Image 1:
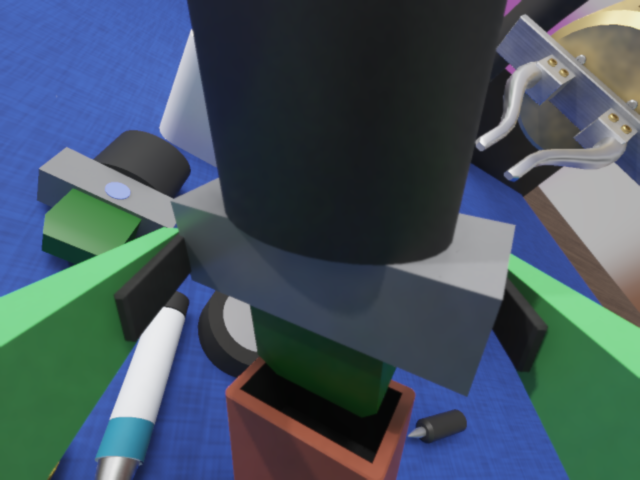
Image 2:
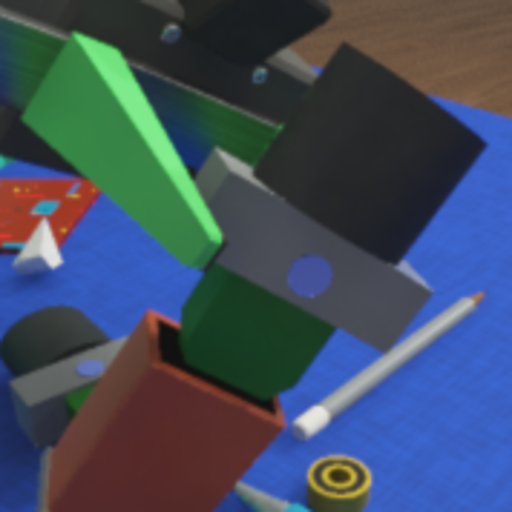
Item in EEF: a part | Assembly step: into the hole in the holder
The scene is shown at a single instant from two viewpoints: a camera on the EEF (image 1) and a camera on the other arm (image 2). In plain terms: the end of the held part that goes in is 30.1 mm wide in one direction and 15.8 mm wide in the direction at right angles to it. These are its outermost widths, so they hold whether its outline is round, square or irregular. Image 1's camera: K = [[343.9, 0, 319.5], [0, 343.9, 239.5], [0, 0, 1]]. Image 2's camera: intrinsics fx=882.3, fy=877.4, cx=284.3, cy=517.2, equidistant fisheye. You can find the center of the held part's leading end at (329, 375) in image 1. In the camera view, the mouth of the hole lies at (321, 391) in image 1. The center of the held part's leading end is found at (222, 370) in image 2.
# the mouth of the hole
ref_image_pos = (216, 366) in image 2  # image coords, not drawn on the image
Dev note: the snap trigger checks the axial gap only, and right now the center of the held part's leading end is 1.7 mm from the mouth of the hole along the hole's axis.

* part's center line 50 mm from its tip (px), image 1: (329, 188)
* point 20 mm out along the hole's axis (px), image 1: (325, 324)
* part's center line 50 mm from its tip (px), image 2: (338, 203)
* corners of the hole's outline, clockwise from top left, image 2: (156, 317), (266, 371), (277, 416), (159, 360)
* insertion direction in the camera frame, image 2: [-0.58, 0.63, 0.51]
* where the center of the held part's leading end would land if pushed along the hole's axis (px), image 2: (218, 375)
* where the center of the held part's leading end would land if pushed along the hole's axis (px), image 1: (328, 380)
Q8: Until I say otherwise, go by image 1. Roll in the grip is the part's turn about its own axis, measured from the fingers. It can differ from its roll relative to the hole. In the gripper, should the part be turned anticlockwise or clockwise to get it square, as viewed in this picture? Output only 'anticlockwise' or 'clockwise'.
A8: anticlockwise
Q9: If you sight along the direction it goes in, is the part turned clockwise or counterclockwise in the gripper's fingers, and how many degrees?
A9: Clockwise, 26 degrees
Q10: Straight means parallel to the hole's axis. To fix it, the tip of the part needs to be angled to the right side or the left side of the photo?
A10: It needs to be angled to the left side.
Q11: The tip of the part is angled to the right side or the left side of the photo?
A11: It is angled to the right side.
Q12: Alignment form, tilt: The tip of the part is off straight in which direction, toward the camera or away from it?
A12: The tip is off straight by 7° away from the camera.
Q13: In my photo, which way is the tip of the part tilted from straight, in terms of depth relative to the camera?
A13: Away from the camera
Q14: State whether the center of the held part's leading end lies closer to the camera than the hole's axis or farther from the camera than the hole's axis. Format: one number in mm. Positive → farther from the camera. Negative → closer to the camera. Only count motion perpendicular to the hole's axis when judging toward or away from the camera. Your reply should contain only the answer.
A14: +3.5
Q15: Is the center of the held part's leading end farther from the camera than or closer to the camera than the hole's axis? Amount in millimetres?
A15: farther, 3.5 mm
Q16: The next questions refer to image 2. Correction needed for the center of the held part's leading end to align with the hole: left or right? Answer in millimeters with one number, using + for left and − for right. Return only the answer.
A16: +1.7
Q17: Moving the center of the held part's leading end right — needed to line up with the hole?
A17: no
